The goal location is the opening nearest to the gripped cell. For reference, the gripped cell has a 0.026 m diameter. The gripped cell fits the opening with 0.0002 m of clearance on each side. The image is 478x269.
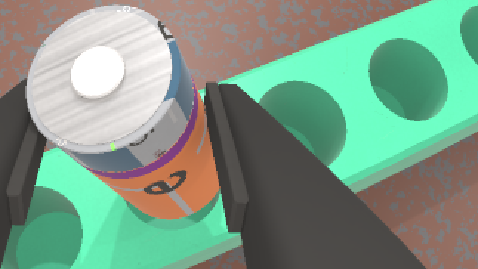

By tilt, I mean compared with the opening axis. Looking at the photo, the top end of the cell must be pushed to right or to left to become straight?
right
